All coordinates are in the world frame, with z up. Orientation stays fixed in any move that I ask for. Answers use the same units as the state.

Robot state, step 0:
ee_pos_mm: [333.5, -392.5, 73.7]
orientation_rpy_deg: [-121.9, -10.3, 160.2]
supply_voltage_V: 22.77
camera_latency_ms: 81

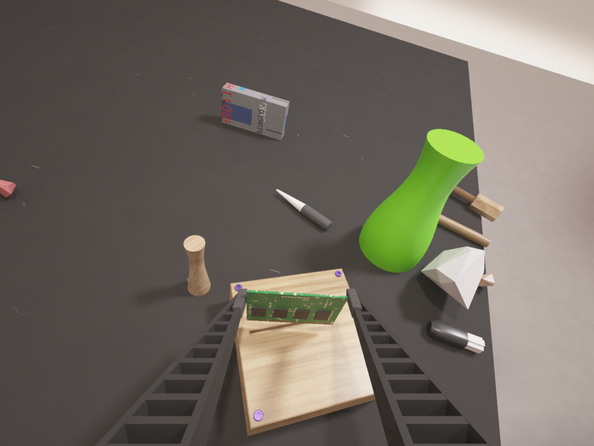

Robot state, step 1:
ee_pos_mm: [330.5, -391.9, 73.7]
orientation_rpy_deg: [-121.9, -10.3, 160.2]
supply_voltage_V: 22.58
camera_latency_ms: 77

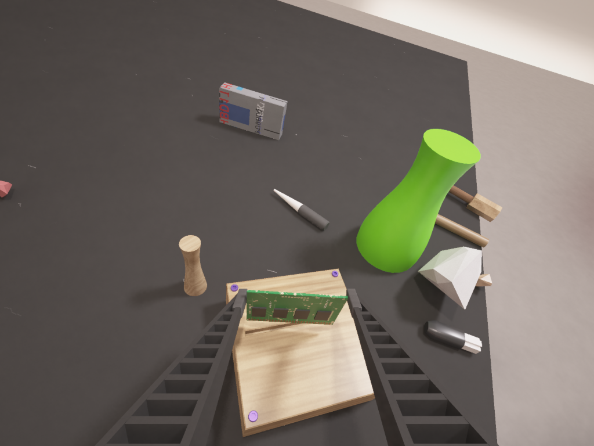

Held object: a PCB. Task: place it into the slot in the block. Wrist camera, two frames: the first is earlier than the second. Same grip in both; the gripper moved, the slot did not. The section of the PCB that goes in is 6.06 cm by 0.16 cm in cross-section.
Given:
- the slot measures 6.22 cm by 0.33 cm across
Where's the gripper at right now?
[330.5, -391.9, 73.7]

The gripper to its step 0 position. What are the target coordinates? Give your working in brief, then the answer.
Now at [330.5, -391.9, 73.7]
Move by [3.0, -0.6, 0.0]
x: 330.5 + 3.0 = 333.5
y: -391.9 - 0.6 = -392.5
z: 73.7 + 0.0 = 73.7
So: [333.5, -392.5, 73.7]
